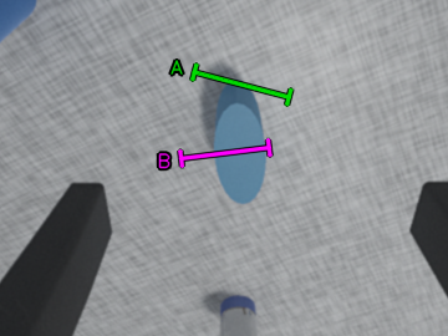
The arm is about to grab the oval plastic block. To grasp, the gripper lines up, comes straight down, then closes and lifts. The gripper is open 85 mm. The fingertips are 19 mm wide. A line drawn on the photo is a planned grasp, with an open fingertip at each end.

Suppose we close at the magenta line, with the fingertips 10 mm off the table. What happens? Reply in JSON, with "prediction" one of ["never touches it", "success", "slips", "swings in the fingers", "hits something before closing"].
{"prediction": "success"}
